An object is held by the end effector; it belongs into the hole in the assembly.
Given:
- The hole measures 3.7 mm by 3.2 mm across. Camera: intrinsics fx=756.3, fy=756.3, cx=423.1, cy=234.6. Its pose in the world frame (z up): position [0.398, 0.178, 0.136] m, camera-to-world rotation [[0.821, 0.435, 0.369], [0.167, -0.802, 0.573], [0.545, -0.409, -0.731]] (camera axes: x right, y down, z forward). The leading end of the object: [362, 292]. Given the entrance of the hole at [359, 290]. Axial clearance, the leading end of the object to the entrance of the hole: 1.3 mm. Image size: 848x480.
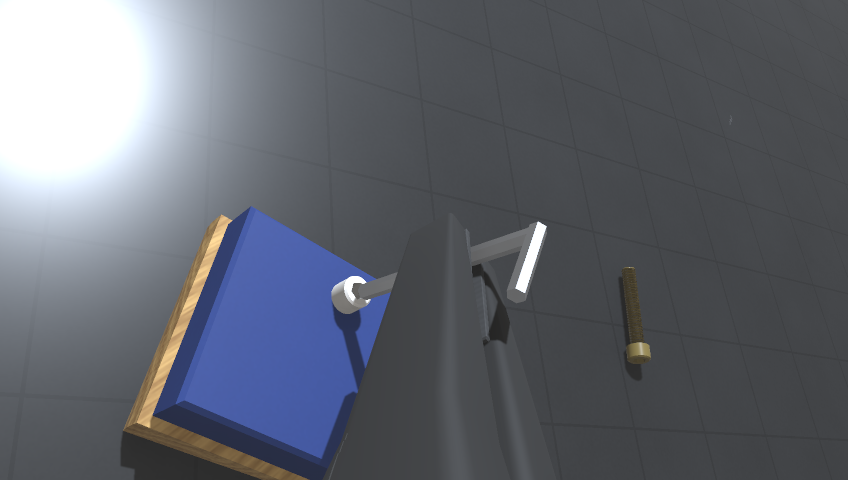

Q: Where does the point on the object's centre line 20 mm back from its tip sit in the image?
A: [444, 265]
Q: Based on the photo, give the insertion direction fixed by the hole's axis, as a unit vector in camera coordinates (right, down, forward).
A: [-0.64, 0.35, 0.68]
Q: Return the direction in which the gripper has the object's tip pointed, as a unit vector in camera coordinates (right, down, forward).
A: [-0.75, 0.28, 0.60]
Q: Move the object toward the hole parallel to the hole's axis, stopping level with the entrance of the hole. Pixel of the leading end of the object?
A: [358, 294]
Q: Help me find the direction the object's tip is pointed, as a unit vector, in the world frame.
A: [-0.27, 0.00, -0.96]
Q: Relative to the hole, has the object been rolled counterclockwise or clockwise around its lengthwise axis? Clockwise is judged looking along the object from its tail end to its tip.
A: Clockwise
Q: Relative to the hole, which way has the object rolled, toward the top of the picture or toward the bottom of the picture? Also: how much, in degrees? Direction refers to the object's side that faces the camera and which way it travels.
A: Up, 14.3 degrees
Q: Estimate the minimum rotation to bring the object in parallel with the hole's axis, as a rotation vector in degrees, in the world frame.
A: [0, -9, 0]
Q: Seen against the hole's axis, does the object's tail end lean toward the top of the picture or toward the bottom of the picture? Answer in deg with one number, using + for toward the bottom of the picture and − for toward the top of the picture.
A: 6.7
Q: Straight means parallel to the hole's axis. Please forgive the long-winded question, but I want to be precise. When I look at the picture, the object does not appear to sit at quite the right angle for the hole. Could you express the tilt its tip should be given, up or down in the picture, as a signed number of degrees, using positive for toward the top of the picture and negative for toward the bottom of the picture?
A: -6.7°
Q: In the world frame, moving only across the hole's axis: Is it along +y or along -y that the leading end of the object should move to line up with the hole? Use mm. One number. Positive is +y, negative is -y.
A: 0.7
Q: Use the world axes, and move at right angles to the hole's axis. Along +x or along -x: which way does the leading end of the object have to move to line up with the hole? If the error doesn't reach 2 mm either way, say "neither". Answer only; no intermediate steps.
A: neither
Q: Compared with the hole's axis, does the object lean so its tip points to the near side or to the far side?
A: Near side
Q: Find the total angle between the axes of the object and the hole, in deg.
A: 9.0 degrees
